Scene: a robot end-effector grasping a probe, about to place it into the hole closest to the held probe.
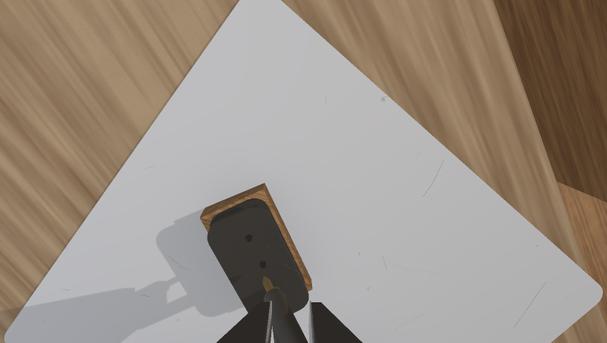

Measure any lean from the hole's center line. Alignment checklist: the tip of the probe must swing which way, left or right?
right
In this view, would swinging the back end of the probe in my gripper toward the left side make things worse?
No
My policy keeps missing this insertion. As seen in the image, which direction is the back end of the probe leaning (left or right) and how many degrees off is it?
Right, 9 degrees
